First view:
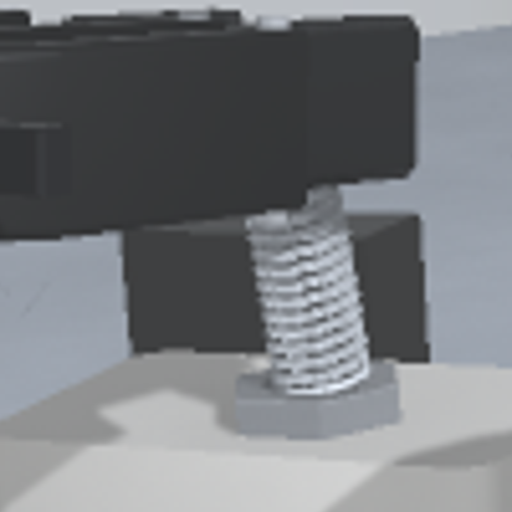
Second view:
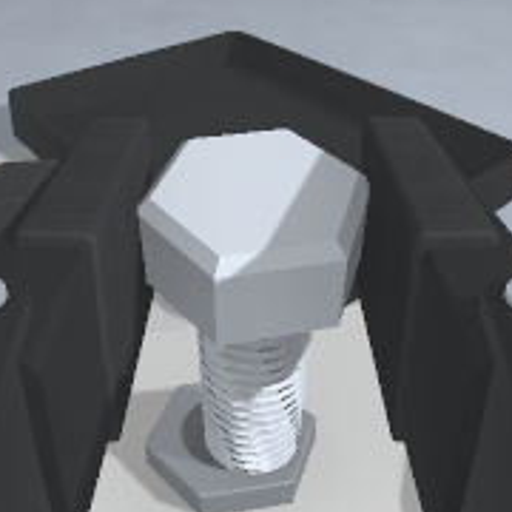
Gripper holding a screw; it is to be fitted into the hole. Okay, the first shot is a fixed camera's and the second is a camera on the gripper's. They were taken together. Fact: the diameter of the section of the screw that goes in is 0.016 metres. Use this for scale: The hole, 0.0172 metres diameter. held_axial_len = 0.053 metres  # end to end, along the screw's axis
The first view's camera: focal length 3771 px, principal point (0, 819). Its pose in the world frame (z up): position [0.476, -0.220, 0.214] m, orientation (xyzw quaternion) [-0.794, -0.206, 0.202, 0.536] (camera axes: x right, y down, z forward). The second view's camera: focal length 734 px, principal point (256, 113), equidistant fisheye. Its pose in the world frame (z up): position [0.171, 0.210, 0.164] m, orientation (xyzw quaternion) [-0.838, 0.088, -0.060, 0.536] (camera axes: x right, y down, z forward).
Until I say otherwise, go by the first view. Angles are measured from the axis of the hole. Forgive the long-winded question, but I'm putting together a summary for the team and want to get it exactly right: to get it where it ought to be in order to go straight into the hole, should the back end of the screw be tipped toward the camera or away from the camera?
Away

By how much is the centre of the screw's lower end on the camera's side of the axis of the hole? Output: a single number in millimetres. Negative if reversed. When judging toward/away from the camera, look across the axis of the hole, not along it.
4.0

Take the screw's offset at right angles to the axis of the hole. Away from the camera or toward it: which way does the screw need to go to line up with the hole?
away

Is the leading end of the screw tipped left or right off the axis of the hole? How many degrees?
4.8° right
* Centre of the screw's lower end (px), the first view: (322, 378)
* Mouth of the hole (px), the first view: (315, 380)
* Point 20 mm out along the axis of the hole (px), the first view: (306, 256)
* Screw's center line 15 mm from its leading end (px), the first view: (307, 289)
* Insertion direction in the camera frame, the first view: [0.10, 0.93, 0.34]
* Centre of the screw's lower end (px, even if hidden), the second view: (252, 436)
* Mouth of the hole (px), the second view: (231, 430)
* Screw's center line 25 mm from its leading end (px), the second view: (254, 342)
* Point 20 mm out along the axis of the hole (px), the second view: (230, 345)
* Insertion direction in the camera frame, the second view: [-0.01, 0.91, 0.42]
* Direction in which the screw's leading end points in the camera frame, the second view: [-0.01, 0.84, 0.54]
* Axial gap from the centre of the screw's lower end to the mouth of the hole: 1.1 mm
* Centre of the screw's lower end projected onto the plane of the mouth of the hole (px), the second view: (252, 440)
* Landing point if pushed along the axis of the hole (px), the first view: (322, 385)
